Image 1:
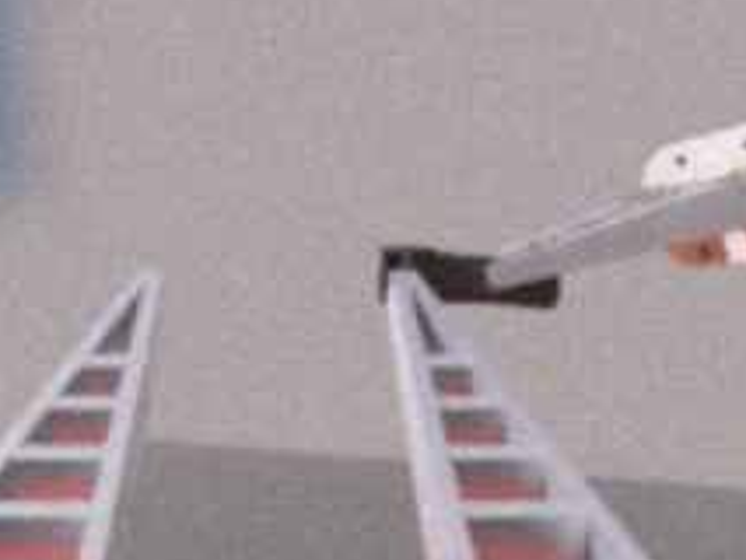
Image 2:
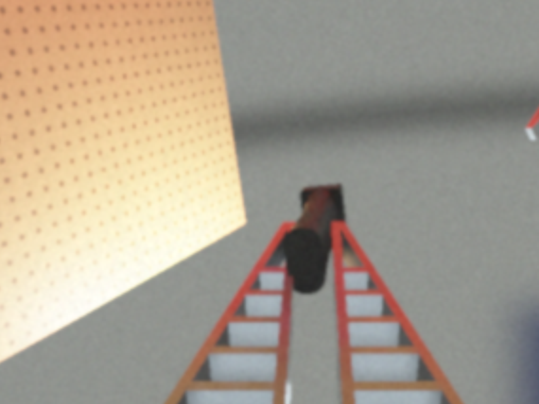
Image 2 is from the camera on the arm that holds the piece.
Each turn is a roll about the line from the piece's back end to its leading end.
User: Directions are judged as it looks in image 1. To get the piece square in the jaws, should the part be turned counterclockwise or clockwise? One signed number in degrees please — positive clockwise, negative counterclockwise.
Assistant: -7
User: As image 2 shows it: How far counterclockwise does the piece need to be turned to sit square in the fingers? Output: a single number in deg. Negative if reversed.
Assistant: -7
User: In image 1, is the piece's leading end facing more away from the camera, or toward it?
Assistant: toward
